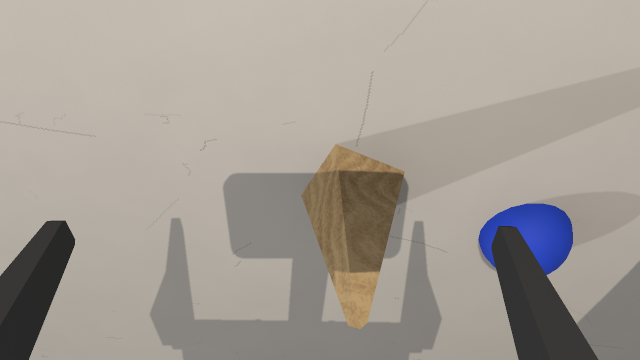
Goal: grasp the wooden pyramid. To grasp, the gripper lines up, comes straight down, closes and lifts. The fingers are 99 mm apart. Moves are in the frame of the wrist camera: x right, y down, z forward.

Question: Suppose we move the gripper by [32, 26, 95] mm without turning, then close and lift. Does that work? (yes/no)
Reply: no

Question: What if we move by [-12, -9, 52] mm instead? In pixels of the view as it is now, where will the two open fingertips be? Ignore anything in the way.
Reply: [110, 189] and [404, 192]

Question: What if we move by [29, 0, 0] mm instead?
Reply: [193, 230] and [619, 235]

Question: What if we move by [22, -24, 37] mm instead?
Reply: [200, 140] and [524, 143]
